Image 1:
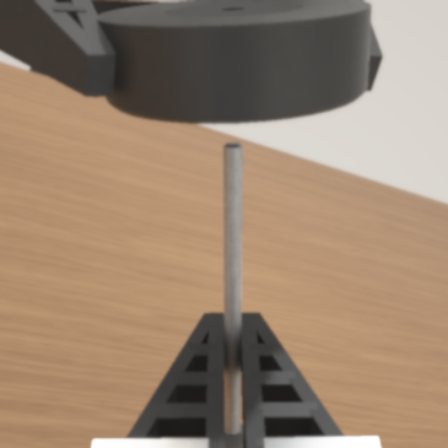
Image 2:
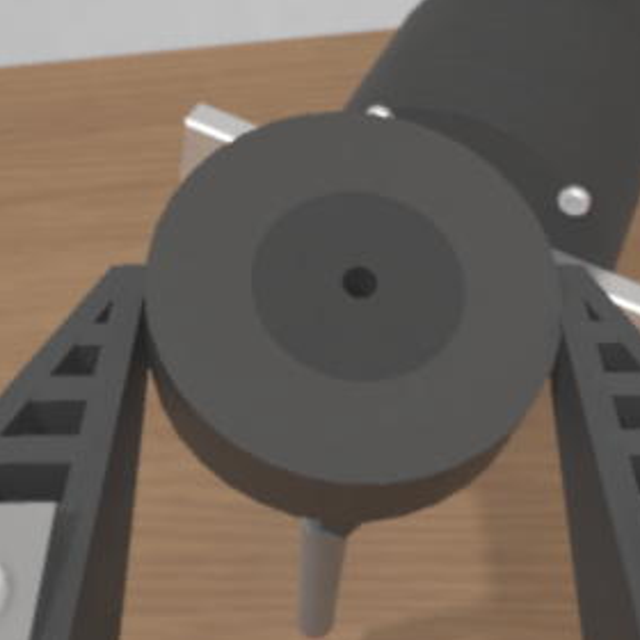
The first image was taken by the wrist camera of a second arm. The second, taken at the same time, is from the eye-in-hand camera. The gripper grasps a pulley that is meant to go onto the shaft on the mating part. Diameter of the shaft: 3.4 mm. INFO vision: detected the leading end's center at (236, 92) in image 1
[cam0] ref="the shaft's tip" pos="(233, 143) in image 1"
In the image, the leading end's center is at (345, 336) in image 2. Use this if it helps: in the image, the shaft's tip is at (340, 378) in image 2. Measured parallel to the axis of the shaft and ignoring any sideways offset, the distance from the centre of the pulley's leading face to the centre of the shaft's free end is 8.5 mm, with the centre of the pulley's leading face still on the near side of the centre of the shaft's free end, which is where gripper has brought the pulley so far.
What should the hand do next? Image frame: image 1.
Swing the pulley's rear end 2.7° to the right and 4.6° away from the viewer, pivoting on its leading end. Move the pulley 1 mm to the left and 2 mm away from the viewer. Then push it straight on.
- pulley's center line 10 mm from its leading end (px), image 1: (233, 27)
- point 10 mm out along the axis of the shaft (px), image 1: (233, 82)
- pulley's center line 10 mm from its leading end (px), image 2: (356, 294)
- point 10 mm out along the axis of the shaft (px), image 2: (343, 345)
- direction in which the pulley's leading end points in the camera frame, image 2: [-0.18, 0.49, 0.85]
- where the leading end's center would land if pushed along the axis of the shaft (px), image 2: (342, 365)
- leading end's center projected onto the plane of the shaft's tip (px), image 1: (236, 145)
